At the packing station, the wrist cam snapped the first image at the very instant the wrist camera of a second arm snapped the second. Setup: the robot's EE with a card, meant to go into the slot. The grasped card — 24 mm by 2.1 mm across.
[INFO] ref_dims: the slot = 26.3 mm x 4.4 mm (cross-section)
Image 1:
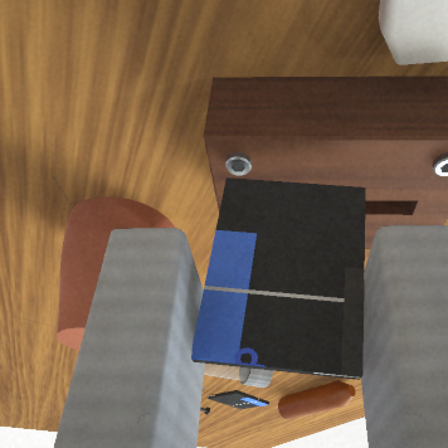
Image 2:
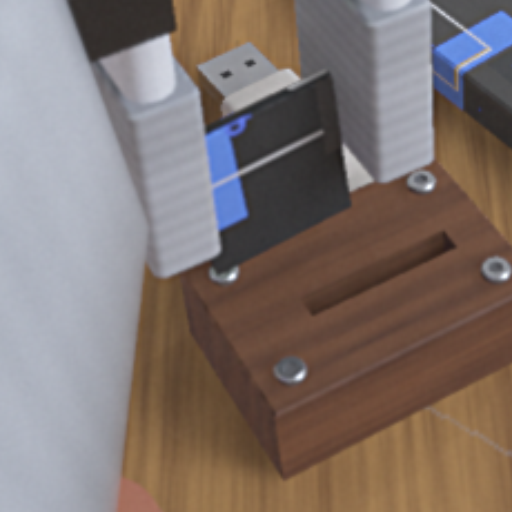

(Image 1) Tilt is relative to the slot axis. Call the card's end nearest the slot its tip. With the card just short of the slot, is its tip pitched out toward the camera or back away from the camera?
Out toward the camera

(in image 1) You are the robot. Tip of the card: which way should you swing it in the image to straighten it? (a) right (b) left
b

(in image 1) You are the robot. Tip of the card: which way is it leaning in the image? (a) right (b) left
a

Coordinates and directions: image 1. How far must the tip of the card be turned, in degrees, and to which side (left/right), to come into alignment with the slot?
5 degrees, left

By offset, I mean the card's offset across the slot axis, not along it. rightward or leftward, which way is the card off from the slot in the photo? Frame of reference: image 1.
leftward

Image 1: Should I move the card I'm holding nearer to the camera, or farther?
I should move it farther.
